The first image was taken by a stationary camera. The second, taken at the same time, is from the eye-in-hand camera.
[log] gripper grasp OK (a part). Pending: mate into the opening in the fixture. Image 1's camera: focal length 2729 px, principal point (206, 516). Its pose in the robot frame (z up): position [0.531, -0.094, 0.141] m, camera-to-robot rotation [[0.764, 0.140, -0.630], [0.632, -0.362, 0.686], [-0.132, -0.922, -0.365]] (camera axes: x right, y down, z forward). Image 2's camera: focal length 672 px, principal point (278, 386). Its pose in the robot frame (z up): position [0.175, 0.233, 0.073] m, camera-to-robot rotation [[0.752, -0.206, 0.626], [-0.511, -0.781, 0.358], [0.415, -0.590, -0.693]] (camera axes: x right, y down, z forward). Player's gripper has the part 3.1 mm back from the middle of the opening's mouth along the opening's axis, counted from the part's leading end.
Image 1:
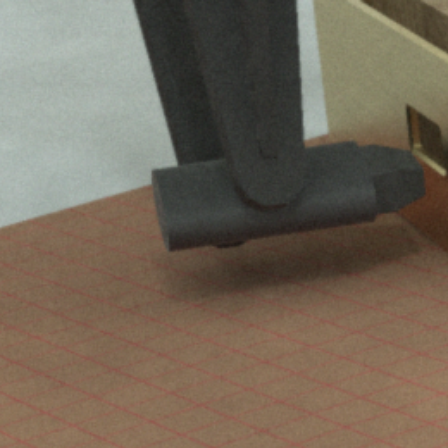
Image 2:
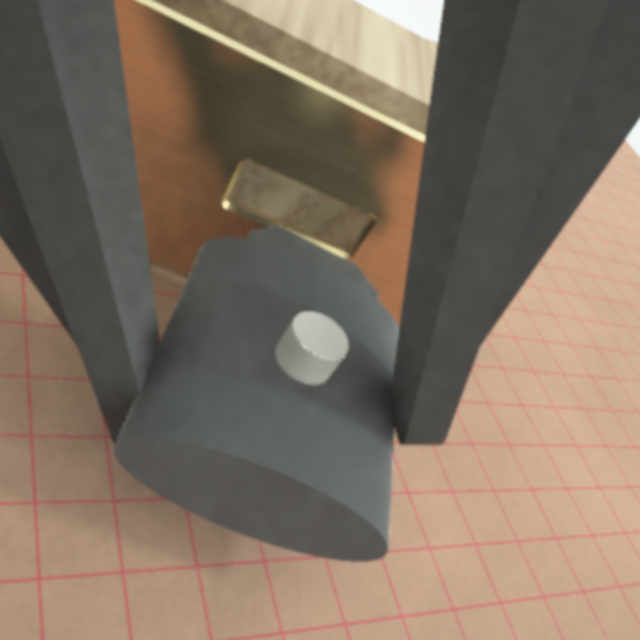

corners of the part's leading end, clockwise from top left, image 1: (409, 150), (423, 167), (425, 195), (412, 177)
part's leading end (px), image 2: (310, 257)
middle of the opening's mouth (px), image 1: (424, 139)
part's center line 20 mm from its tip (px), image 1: (306, 188)
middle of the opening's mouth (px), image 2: (299, 211)

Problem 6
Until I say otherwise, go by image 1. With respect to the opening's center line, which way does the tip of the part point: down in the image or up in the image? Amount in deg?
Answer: 2° down

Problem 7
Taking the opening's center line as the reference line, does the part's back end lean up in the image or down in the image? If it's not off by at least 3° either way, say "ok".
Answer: ok

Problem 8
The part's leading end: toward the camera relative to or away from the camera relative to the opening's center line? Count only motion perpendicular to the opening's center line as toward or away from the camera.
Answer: toward

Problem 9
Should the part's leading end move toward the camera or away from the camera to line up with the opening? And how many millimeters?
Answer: 3 mm away
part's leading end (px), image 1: (417, 172)
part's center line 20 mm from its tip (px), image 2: (291, 341)
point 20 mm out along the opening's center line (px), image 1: (316, 159)

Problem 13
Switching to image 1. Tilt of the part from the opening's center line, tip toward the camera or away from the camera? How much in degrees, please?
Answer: 6° toward

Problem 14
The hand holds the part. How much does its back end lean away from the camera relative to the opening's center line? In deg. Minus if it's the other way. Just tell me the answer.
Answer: 6
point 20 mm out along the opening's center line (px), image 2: (293, 299)
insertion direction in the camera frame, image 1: [0.97, -0.20, 0.15]
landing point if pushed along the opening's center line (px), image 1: (434, 169)

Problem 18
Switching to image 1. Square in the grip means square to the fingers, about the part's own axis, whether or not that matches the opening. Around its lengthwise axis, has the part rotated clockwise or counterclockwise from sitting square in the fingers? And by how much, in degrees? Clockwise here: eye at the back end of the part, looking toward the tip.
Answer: 25° clockwise
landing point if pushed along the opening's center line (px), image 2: (311, 244)

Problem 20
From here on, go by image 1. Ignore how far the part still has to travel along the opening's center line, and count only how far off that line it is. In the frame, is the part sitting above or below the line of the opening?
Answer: Below

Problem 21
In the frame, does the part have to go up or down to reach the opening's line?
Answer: It has to go up in the frame.

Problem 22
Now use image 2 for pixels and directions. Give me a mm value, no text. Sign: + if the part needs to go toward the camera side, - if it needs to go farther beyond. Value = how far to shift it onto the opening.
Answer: 6

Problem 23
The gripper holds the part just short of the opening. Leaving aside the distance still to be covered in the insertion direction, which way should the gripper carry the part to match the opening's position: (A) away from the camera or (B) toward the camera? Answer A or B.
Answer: B
